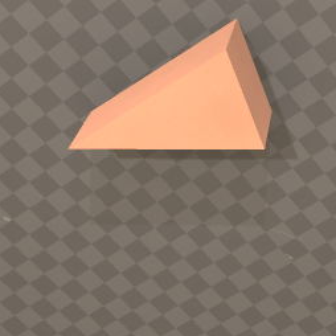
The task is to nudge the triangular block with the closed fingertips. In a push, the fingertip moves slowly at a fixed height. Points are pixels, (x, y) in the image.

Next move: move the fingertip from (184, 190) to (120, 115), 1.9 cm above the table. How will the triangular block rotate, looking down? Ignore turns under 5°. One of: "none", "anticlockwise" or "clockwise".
clockwise
